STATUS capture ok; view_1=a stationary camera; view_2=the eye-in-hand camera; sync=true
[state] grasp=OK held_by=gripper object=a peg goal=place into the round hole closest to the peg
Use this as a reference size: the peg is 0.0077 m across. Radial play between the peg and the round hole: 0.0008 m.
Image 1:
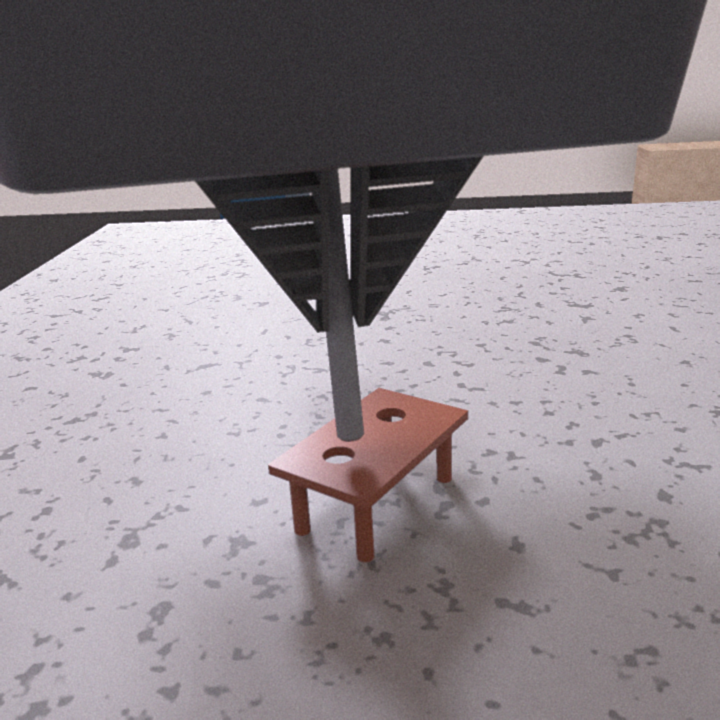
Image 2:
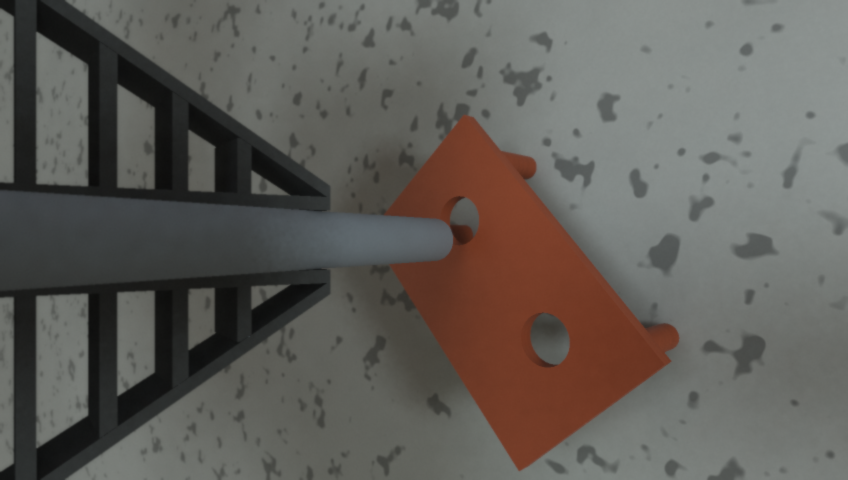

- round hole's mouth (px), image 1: (338, 454)
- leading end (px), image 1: (351, 438)
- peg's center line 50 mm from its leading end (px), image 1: (332, 256)
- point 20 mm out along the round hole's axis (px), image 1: (334, 390)
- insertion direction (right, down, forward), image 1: [0.05, 0.92, 0.40]
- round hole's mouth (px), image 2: (458, 220)
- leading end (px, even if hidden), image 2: (436, 239)
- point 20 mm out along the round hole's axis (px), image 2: (385, 217)
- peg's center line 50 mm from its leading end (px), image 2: (231, 240)
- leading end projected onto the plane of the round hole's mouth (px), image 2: (453, 239)
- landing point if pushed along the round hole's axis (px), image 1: (352, 454)
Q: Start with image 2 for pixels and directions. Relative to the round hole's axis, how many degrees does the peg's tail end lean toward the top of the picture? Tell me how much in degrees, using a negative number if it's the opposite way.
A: 0
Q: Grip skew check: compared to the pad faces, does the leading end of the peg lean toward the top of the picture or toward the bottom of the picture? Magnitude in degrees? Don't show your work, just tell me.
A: 0°
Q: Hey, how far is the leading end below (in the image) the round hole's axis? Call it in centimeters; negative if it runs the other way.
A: +0.36
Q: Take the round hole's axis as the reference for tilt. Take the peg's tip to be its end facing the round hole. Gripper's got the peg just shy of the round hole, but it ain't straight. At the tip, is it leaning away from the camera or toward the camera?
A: Away
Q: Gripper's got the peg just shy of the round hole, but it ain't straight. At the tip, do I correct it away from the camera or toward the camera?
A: Toward
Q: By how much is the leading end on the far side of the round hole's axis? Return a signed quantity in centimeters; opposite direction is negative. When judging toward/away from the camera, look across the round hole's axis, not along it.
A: +0.11
